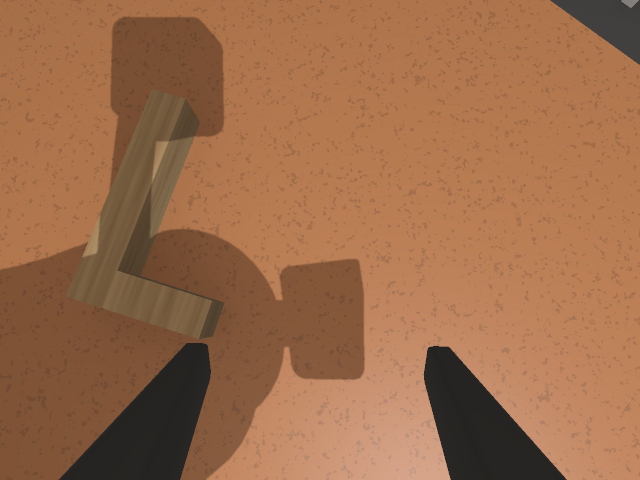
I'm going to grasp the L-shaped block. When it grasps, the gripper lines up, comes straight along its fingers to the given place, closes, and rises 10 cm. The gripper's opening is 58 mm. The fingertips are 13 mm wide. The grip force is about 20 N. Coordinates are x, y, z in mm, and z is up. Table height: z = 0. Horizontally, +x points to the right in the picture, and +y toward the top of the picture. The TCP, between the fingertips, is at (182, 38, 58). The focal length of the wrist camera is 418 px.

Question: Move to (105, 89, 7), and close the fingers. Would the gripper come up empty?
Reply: No.

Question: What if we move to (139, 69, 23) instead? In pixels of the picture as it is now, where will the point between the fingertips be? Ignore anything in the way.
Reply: (199, 262)

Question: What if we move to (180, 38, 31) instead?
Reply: (311, 352)

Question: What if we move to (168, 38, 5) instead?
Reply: (283, 346)

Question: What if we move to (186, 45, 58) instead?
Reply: (331, 335)

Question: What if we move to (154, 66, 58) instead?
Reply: (218, 258)
